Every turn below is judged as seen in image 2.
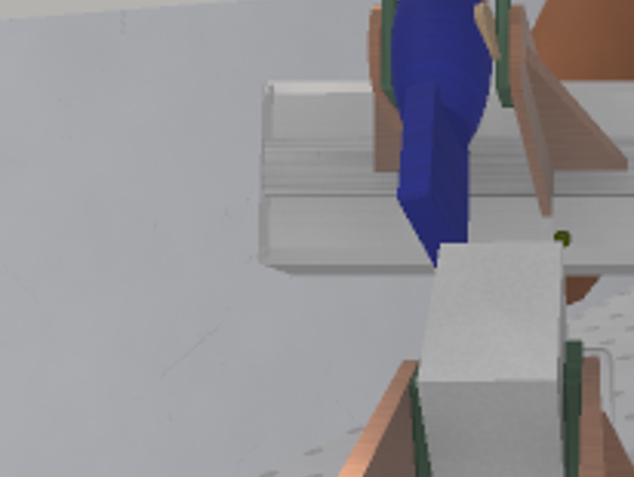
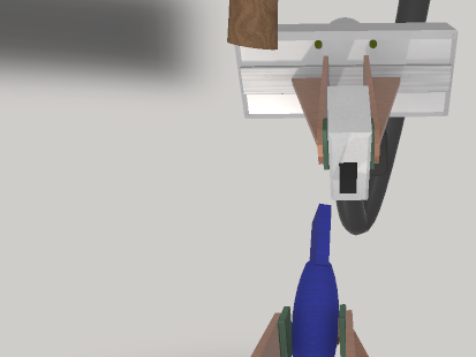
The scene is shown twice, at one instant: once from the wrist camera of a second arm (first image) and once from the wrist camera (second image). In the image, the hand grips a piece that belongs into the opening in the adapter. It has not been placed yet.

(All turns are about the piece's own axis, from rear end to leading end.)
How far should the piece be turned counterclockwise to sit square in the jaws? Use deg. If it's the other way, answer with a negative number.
+15
